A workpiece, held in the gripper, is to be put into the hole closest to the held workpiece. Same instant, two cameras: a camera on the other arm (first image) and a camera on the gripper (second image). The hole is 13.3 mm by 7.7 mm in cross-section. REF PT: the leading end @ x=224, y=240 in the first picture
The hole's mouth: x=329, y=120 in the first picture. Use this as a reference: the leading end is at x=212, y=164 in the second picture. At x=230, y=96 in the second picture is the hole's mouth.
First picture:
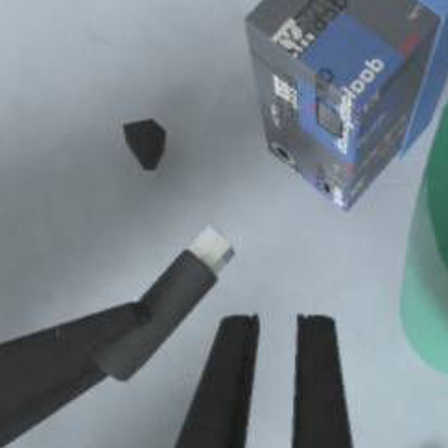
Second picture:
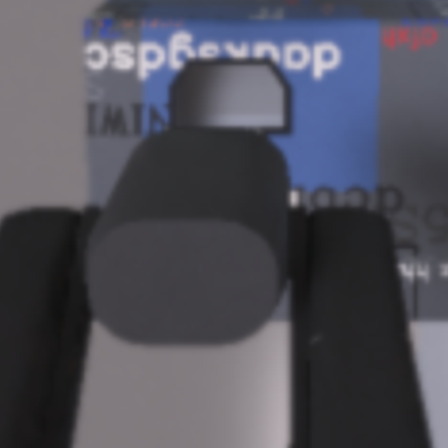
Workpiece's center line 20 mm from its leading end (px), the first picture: x=173, y=297
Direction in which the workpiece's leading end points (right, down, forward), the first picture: [0.64, -0.75, 0.16]
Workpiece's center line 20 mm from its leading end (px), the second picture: x=200, y=209
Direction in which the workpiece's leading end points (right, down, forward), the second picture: [0.00, -0.17, 0.99]
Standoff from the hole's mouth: 44.2 mm
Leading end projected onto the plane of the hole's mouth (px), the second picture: x=229, y=95
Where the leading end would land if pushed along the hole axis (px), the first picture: x=330, y=120
